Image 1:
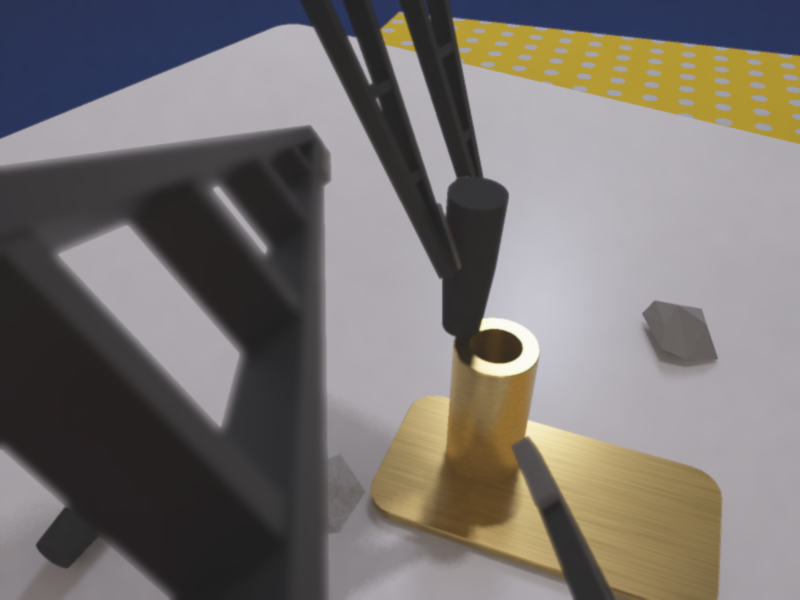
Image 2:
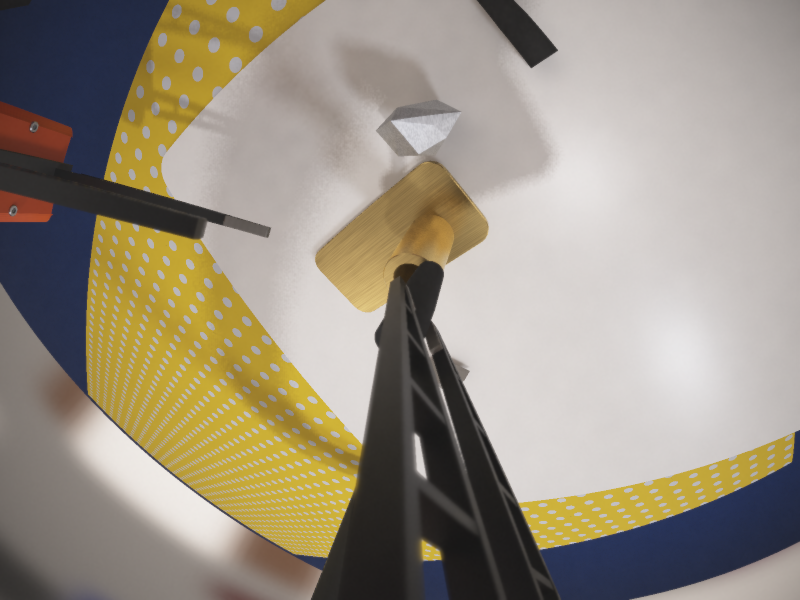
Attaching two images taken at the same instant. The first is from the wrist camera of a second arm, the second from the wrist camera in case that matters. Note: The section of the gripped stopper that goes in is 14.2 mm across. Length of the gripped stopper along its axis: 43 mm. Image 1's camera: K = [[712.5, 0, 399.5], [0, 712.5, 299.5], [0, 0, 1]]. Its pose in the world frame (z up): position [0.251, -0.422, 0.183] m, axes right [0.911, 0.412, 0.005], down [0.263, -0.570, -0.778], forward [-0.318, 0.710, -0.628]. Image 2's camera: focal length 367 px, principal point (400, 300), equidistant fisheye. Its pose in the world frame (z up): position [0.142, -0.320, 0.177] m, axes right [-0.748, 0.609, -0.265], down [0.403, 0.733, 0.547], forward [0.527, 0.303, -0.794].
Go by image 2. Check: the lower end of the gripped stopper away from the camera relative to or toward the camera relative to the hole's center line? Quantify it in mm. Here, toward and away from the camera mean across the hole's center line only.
toward, 8.8 mm

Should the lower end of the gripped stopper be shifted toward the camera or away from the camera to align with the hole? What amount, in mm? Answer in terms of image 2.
away, 8.8 mm

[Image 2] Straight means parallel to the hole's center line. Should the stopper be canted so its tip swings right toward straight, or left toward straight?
Left

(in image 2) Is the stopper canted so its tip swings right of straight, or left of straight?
Right
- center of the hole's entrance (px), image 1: (496, 345)
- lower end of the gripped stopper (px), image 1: (461, 324)
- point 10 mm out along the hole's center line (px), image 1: (499, 318)
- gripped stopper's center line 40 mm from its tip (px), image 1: (476, 204)
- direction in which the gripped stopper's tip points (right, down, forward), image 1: [-0.04, 0.76, 0.65]
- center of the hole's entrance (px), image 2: (410, 279)
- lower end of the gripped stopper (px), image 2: (430, 272)
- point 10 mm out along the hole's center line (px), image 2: (404, 291)
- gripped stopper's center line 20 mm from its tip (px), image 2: (417, 300)
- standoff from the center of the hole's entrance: 3.1 mm
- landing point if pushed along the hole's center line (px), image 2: (432, 269)
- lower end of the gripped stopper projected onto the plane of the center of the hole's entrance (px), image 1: (460, 332)

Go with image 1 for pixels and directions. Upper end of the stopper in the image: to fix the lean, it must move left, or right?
left
